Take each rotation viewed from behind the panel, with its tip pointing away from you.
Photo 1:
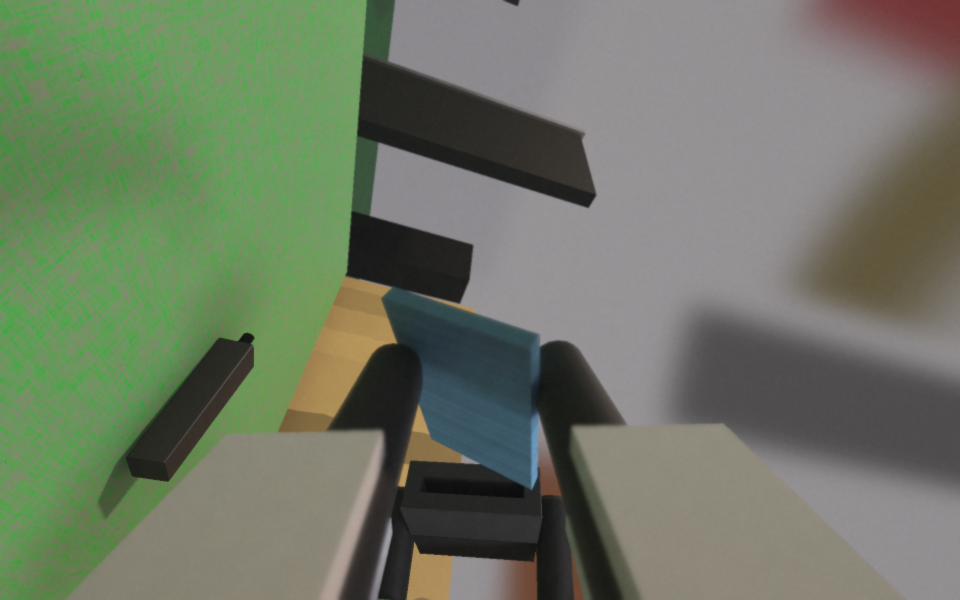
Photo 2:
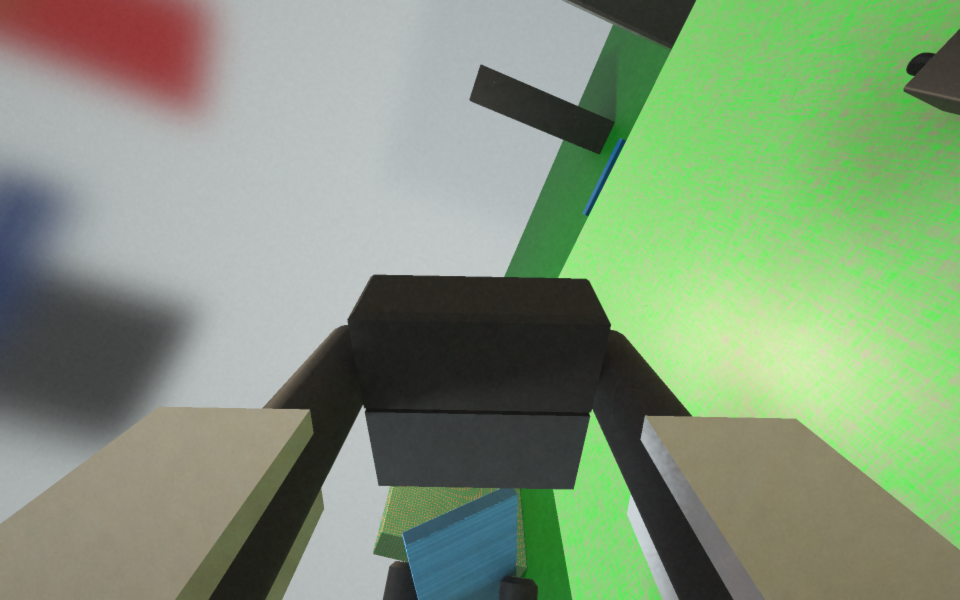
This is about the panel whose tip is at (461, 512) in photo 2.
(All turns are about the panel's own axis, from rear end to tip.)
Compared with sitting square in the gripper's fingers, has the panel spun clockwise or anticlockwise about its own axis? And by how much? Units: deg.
Clockwise, 30°
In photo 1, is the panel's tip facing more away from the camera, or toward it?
Away
